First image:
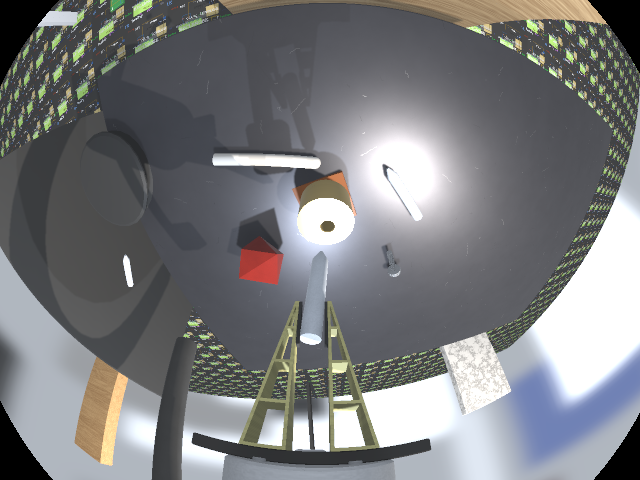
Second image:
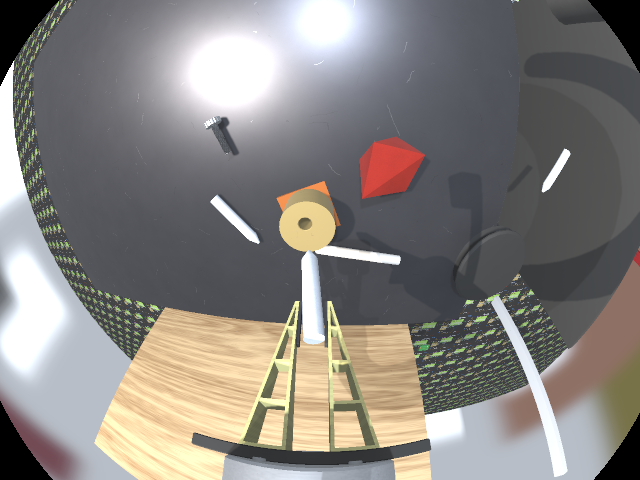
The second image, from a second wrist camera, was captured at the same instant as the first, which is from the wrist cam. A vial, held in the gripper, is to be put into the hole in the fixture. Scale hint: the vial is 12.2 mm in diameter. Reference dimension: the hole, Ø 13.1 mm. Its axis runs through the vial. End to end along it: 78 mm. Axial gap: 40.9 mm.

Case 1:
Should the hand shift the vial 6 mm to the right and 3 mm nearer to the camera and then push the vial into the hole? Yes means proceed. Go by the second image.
No. That move goes the wrong way. Tilt the vial's rear end 5 deg to the left and 4 deg nearer to the camera, pivoting on its tip. Move the vial 6 mm to the left and 3 mm nearer to the camera. Then slide it straight in.
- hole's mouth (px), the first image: (327, 226)
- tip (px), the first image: (321, 252)
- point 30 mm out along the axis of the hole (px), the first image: (328, 247)
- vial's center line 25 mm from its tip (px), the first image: (318, 273)
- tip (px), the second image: (309, 251)
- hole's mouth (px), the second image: (305, 224)
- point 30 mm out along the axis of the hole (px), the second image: (302, 240)
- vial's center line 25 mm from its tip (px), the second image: (310, 273)
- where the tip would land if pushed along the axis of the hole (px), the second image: (311, 228)
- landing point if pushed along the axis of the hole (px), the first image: (321, 223)
